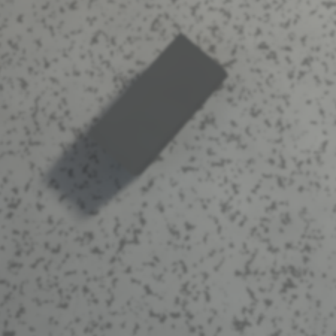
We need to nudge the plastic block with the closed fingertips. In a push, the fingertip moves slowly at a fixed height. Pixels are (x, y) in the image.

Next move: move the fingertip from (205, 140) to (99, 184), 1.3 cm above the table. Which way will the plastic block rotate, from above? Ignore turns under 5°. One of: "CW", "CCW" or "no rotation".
CW
